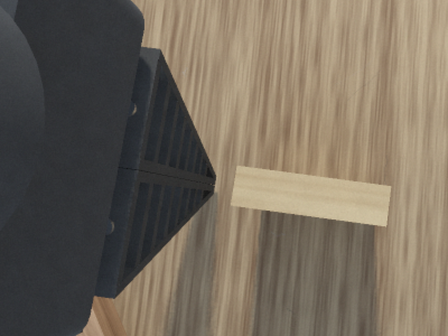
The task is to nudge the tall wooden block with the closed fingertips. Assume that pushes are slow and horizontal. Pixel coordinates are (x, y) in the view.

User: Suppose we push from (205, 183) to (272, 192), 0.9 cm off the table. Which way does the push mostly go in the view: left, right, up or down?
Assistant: right

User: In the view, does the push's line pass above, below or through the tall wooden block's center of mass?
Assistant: Through it

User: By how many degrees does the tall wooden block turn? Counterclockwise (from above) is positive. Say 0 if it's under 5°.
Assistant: 0
